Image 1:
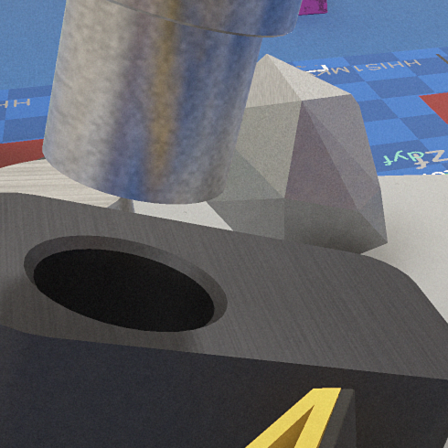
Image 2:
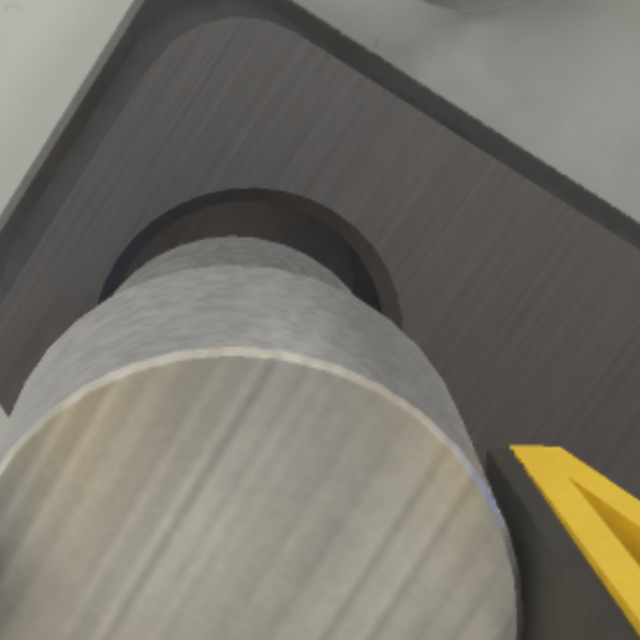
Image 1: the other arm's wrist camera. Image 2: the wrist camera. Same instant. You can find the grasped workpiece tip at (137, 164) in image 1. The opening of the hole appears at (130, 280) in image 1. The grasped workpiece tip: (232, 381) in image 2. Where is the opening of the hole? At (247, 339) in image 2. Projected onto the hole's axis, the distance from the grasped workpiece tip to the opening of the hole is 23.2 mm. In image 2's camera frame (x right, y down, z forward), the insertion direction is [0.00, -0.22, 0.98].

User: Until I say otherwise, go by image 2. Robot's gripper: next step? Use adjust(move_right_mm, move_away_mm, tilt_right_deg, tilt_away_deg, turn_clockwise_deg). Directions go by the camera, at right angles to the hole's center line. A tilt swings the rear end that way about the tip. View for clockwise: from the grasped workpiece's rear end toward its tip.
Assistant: adjust(2.8, 3.2, 4, 1, 0)
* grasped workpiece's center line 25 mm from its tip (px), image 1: (165, 30)
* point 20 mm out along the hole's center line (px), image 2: (263, 393)
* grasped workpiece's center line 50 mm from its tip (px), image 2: (234, 584)
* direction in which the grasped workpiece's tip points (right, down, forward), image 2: [0.08, -0.21, 0.97]
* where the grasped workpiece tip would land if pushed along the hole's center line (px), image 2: (218, 321)
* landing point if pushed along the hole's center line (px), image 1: (106, 277)
